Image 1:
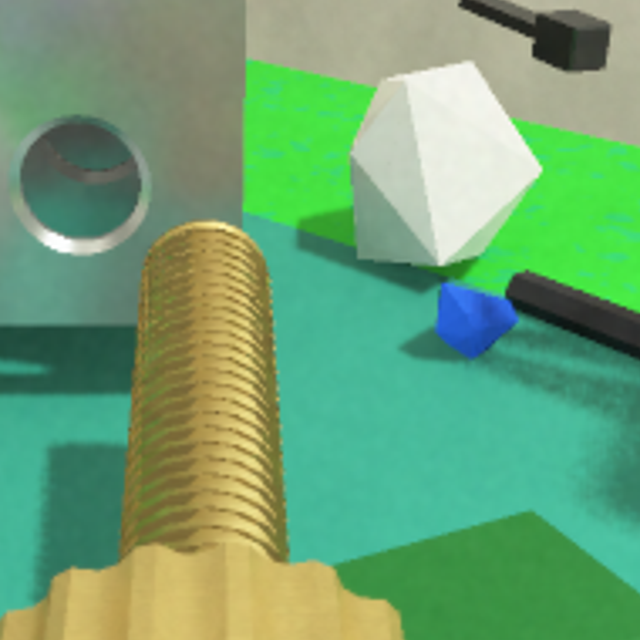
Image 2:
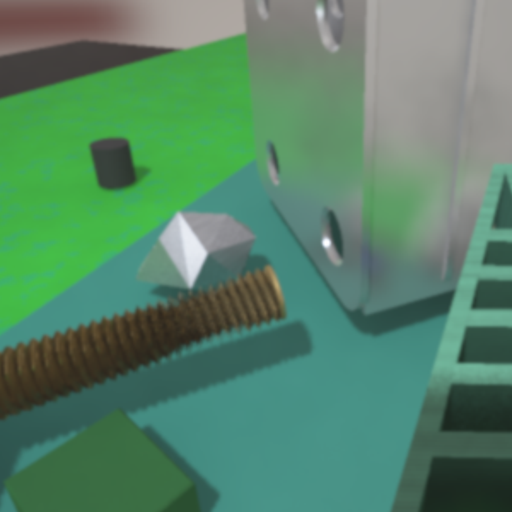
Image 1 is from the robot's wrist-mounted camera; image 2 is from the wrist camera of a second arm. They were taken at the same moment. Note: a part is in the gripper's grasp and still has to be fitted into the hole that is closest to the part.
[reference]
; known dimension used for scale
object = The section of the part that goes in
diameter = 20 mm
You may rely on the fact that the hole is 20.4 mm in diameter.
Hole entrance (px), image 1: [79, 186]
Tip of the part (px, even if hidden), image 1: [205, 276]
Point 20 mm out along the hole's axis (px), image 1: [70, 229]
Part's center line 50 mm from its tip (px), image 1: [204, 468]
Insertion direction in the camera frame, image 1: [0.00, -0.54, 0.84]
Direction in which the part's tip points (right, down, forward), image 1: [0.00, -0.62, 0.78]
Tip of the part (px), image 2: [277, 292]
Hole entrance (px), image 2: [331, 235]
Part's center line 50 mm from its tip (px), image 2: [120, 344]
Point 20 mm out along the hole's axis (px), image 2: [282, 246]
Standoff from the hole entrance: 28.1 mm
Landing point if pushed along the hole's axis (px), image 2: [353, 273]
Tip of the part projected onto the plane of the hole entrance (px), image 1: [204, 212]

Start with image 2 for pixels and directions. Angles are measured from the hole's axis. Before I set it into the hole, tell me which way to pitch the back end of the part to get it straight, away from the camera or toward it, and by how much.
Toward the camera by 3°

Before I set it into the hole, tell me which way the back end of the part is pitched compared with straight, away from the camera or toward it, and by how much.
Away from the camera by 3°

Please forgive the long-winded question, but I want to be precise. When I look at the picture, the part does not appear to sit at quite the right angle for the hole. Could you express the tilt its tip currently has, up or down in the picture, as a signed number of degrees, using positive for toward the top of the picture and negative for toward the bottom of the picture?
+5°

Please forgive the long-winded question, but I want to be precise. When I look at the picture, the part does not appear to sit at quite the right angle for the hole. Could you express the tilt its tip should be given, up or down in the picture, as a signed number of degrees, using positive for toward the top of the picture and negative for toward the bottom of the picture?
-5°

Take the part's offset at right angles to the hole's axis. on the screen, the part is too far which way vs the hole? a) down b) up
a

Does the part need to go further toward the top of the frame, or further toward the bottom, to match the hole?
Further toward the top

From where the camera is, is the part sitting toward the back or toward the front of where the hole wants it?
front

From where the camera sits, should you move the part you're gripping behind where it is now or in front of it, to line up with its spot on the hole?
Behind

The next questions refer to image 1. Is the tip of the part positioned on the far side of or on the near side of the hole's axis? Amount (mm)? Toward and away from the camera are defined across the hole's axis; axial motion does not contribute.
Far side, 1.9 mm

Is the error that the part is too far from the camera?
Yes
